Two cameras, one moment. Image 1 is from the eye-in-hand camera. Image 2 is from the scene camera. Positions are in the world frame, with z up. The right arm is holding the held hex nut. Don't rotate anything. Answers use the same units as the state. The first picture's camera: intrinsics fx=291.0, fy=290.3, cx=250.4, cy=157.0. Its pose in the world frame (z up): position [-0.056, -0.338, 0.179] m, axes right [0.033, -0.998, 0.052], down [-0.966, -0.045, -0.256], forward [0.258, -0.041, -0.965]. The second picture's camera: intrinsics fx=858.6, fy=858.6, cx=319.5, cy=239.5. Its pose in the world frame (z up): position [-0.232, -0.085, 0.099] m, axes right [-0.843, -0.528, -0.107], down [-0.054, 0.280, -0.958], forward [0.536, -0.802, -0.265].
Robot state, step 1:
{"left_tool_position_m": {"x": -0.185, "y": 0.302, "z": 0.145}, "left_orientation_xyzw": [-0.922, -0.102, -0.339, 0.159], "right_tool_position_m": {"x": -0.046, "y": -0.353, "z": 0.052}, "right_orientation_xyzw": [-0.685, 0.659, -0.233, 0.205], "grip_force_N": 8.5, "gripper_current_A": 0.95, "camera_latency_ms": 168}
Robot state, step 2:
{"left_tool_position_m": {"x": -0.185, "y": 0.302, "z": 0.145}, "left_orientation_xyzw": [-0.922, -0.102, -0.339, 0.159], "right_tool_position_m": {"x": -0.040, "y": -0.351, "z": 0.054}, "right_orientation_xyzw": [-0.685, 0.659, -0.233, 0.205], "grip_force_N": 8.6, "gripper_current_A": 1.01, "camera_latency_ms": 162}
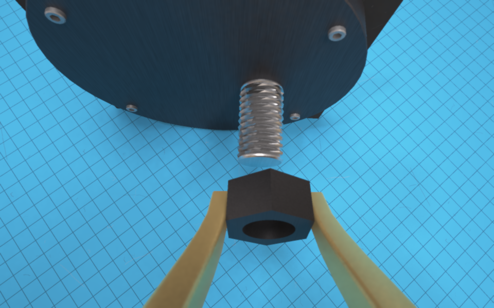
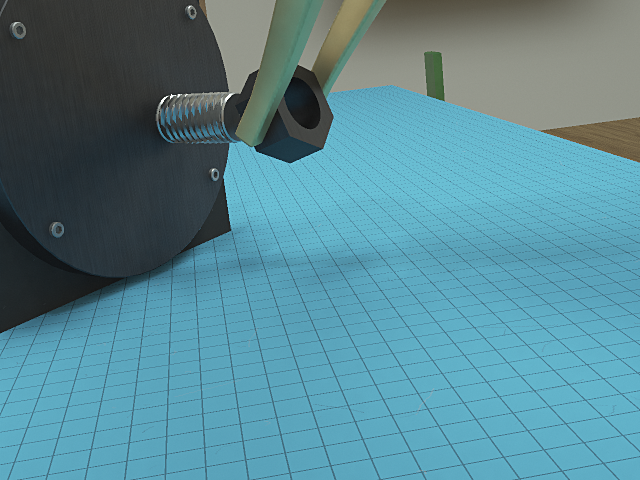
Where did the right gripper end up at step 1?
{"x": -0.046, "y": -0.353, "z": 0.052}

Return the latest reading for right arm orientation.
[-0.685, 0.659, -0.233, 0.205]

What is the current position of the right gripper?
{"x": -0.040, "y": -0.351, "z": 0.054}
